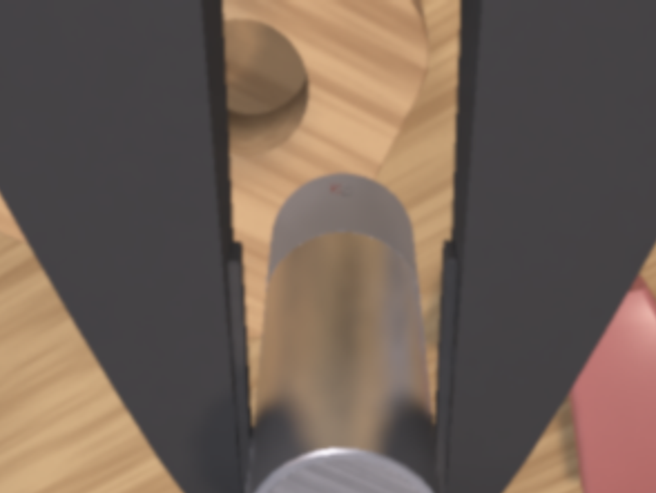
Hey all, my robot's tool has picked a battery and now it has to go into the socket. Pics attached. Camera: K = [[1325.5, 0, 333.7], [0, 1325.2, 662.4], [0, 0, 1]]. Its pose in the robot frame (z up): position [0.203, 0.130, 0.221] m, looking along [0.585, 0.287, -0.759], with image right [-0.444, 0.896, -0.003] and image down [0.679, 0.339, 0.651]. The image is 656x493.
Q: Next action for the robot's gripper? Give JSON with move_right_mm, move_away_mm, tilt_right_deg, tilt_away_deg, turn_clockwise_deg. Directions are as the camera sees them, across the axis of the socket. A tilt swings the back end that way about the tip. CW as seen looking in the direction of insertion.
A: {"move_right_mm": -15.0, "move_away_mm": -6.0, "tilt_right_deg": 0, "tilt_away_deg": 0, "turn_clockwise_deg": 0}
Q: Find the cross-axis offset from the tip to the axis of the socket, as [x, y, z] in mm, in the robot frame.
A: [-0.3, -16.2, 0.0]
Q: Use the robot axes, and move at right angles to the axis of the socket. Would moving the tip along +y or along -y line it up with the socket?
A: -y
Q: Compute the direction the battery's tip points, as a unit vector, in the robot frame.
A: [0.00, 0.00, -1.00]
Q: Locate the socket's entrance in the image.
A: [243, 89]
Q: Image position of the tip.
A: [342, 243]
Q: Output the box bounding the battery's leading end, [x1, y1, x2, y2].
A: [271, 172, 413, 309]
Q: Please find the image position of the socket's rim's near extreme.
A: [247, 18]
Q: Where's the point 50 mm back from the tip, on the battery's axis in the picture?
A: [343, 450]
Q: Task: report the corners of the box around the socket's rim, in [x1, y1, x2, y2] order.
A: [177, 18, 309, 155]
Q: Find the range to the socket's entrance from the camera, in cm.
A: 21.0 cm
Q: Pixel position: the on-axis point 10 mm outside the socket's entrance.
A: [239, 112]
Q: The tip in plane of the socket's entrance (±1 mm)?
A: no
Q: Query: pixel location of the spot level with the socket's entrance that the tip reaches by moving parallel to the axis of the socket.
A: [342, 141]
